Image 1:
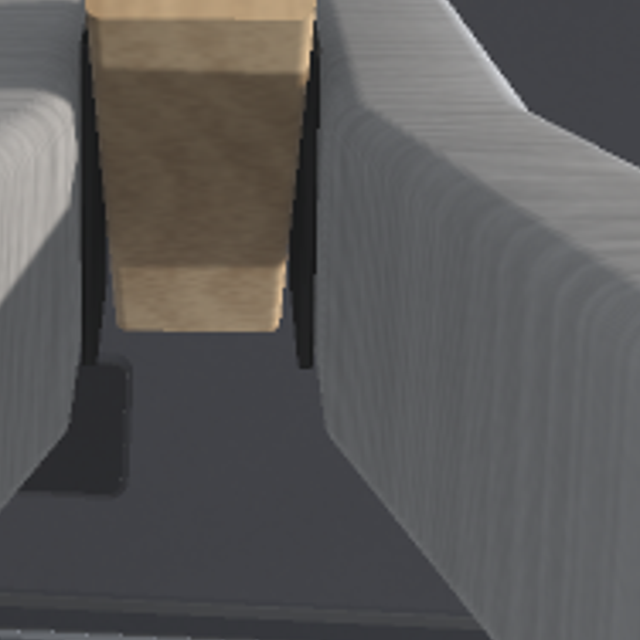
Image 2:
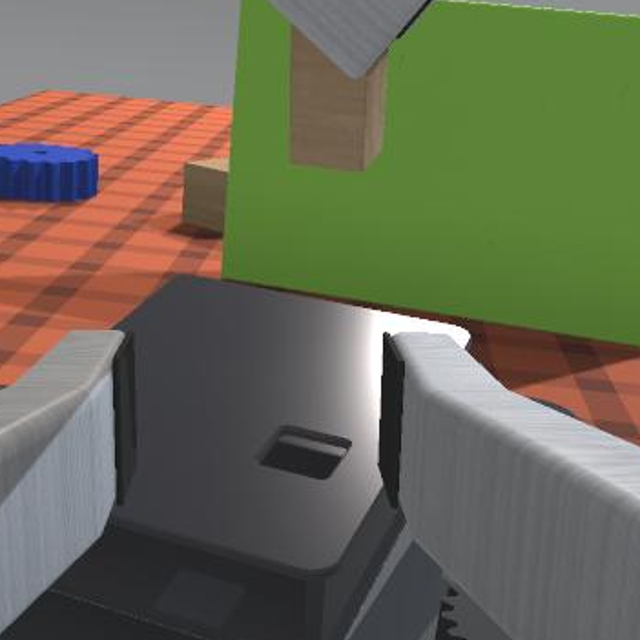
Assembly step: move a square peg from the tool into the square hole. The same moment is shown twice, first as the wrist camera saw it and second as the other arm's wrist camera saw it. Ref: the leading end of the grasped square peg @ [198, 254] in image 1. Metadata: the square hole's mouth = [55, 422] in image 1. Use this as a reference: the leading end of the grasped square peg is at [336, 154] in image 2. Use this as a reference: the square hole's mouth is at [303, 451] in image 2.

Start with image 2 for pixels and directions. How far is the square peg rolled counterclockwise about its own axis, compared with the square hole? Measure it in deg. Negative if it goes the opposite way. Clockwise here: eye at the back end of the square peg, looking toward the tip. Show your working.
Across its tip, its midline runs from [300, 150] to [373, 159]
Matched to the square hole, that would run from [301, 150] to [372, 159]
So it's rolled about 2° counterclockwise
So: +2
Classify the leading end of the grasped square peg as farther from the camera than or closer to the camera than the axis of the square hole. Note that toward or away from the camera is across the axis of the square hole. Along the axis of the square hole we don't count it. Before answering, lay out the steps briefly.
Image 2: tip at [336, 154], square hole at [303, 451]
Image 1: tip at [198, 254], square hole at [55, 422]
Let g be the gap along the axis, d the offset away from image 2's camera, and s the offset to the right in image 2
s ≈ 3.0 mm
In image 2 it looks 46.6 mm out along the axis: 0.84 g + 0.55 d - 0.01 s = 46.6
In image 1 it looks 10.6 mm across the axis (right is positive): 0.96 d + 0.27 s = 10.6
Solving: g = 48.8 mm, d = 10.2 mm
So: farther
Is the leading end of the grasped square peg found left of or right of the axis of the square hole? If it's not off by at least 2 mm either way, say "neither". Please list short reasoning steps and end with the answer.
Tip at [336, 154], square hole at [303, 451]
Gap along the axis ≈ 49.0 mm
Pushed straight in, it lands at [322, 421]
Its miss has a component of 16.9 px right
Scale that way ≈ 5.7 px/mm
Offset = 16.9 / 5.7 = 3.0 mm
So: right
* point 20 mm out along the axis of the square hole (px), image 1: [54, 363]
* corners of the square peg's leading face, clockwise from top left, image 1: [119, 178], [279, 179], [279, 332], [115, 330]
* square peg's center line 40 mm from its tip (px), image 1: [200, 29]
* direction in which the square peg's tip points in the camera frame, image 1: [0.02, 0.36, 0.93]
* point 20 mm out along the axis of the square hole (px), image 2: [308, 348]
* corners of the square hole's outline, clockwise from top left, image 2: [283, 425], [351, 441], [325, 479], [255, 461]
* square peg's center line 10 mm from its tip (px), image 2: [338, 91]
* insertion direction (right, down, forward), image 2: [0.00, 0.85, 0.52]
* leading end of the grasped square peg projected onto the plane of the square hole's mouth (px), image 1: [170, 422]
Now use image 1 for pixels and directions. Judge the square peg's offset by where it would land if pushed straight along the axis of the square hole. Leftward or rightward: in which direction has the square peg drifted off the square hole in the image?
Rightward
